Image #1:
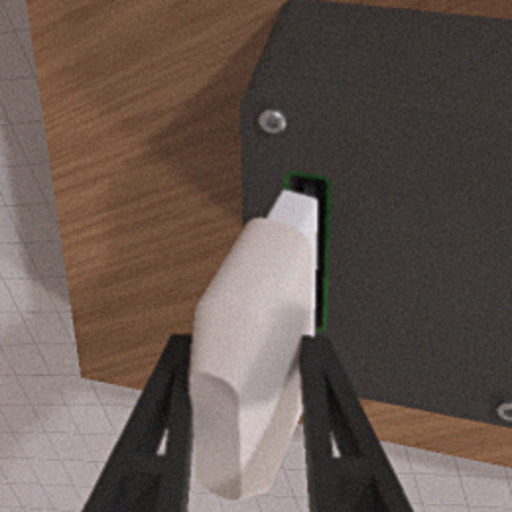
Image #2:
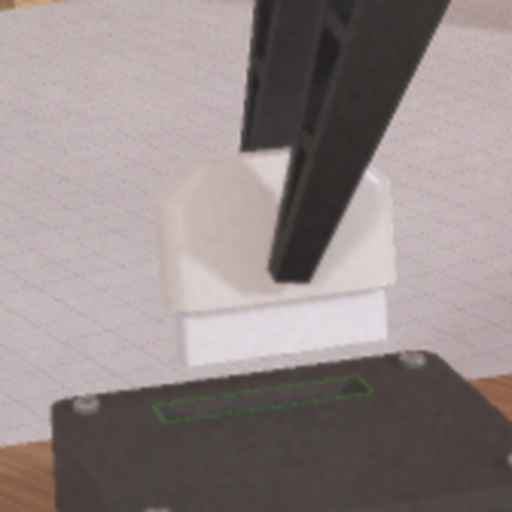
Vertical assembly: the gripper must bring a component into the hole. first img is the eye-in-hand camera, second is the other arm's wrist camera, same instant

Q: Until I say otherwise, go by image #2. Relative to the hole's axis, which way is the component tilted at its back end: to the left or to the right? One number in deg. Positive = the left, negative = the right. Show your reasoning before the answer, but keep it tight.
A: Leading end at [283, 350]
30 mm back along its center line: [270, 165]
If it were straight, that would be at [281, 172]
The difference has a component of 10.8 px to the left
At about 6.38 px/mm, that's 10.8 / 6.38 = 1.7 mm
Its back end leans asin(1.7 / 30) = 3° that way, so its leading end points to the right
Answer: 3

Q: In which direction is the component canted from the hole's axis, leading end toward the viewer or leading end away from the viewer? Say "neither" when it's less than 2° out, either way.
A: toward

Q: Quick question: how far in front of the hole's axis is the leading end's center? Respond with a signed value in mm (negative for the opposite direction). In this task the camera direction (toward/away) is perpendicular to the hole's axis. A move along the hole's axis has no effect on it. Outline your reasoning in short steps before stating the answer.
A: Image #2: leading end at [283, 350], hole at [263, 398]
Image #1: leading end at [298, 273], hole at [306, 255]
Let g be the gap along the axis, d the offset away from image #2's camera, and s the offset to the right in image #2
s ≈ 3.4 mm
In image #2 it looks 7.6 mm out along the axis: 0.92 g + 0.39 d = 7.6
In image #1 it looks -0.5 mm across the axis (right is positive): -0.99 d + 0.15 s = -0.5
Solving: g = 7.8 mm, d = 1.0 mm
Answer: -1.0
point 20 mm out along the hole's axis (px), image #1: [283, 347]
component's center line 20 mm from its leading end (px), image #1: [251, 368]
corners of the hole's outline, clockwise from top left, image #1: [288, 174], [327, 179], [322, 329], [287, 322]
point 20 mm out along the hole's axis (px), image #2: [261, 282]
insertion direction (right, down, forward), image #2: [0.03, 0.94, 0.33]
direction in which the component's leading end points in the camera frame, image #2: [0.08, 0.98, 0.18]
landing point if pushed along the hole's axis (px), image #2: [284, 396]
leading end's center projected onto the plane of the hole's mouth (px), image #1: [307, 239]
